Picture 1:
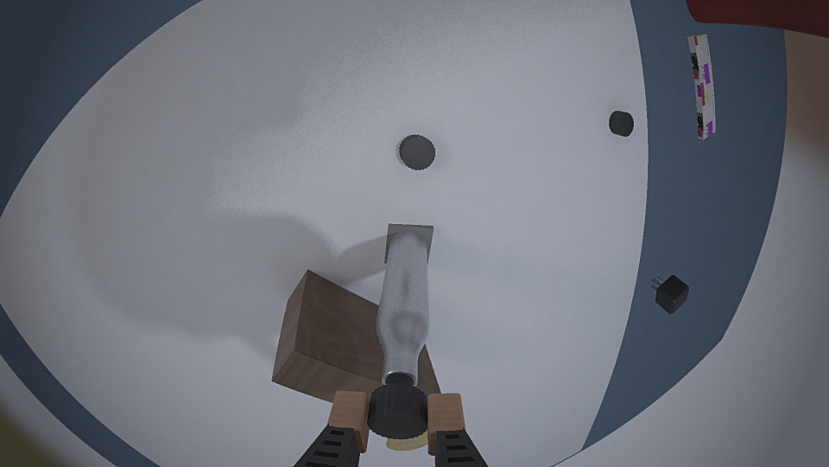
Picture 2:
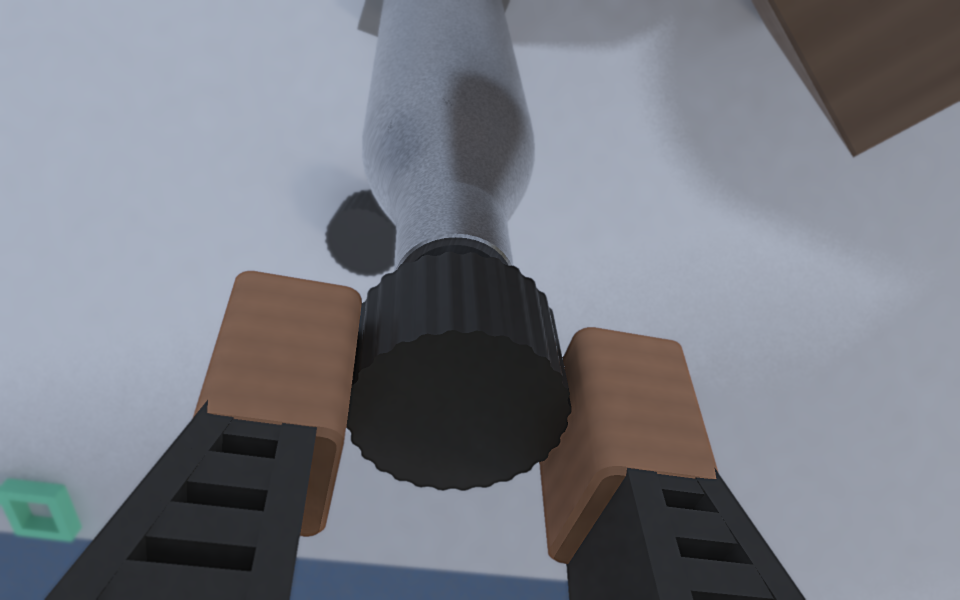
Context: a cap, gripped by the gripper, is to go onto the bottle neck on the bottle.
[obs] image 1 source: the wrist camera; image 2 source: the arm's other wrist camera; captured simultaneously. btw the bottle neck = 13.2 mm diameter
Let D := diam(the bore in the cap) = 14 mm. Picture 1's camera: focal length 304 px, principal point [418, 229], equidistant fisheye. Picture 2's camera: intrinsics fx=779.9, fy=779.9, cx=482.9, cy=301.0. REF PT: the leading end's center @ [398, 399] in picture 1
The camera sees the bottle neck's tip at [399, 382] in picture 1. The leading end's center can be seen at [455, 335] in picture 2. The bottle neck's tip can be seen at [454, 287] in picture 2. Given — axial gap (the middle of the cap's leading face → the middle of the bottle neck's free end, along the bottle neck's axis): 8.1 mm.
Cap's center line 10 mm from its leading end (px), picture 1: [397, 423]
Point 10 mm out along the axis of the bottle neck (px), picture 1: [398, 404]
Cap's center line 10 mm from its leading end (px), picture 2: [458, 407]
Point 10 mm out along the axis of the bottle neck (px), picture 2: [457, 347]
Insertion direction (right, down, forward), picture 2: [-0.05, -0.60, 0.79]
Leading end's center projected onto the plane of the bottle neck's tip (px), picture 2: [453, 287]
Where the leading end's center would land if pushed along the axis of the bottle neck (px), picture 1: [400, 382]
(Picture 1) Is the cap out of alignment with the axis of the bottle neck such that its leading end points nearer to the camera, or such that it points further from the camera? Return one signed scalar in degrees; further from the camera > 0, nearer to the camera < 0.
0
